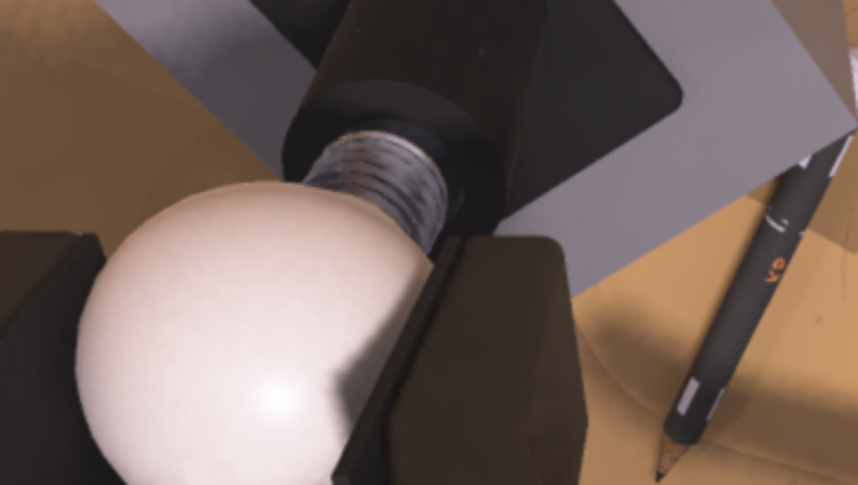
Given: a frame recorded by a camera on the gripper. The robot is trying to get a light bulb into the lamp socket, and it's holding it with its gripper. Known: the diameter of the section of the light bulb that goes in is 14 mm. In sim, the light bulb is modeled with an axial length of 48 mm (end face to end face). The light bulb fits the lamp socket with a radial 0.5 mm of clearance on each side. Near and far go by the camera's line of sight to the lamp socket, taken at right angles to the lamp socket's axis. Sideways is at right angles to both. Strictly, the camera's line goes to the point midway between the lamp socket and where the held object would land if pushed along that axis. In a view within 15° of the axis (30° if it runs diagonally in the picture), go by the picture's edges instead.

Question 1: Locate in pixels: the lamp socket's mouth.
(395, 179)
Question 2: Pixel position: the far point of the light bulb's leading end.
(367, 236)
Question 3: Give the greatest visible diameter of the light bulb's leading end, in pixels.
136 px
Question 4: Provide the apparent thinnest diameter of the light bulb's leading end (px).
105 px
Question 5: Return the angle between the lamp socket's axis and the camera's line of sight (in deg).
33 degrees
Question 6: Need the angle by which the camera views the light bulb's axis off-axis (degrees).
34 degrees
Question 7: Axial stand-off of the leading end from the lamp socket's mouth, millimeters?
9.2 mm
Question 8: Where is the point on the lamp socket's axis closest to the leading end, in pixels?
(380, 223)
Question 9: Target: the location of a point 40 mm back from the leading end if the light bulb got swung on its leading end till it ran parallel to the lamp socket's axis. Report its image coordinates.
(296, 431)
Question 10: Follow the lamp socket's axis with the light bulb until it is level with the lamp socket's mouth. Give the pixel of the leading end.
(400, 144)
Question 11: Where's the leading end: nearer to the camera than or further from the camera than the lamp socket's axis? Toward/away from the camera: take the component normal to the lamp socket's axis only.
Nearer
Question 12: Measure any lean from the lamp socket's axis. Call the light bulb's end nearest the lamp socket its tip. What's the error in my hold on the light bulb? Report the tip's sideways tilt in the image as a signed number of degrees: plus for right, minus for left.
6°
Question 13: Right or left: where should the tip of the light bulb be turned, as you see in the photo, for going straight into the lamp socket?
left
